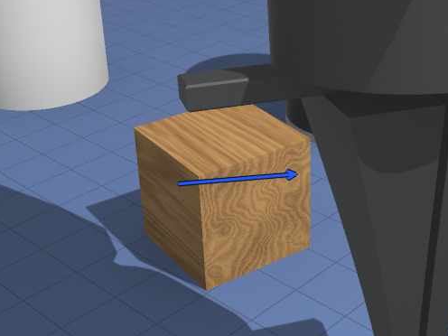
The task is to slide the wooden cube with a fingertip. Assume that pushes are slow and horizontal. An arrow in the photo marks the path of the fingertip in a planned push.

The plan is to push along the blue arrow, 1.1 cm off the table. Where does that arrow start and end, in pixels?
From (179, 183) to (295, 174)

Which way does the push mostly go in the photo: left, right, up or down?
right

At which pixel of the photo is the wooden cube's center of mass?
(223, 188)

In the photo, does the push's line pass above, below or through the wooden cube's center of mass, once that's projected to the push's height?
Above it

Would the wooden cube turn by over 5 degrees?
Yes.
